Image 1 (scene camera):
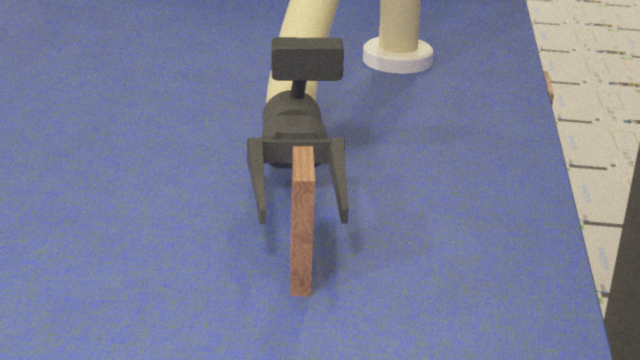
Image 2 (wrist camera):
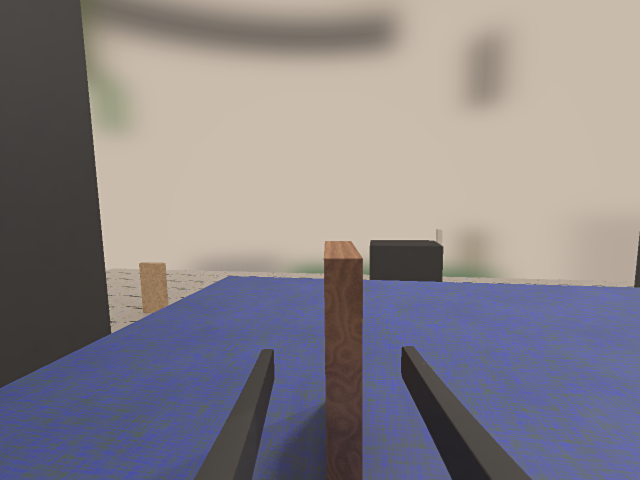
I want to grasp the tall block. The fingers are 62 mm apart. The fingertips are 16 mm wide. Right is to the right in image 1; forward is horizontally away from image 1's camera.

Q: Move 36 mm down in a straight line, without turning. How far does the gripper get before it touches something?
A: About 21 mm
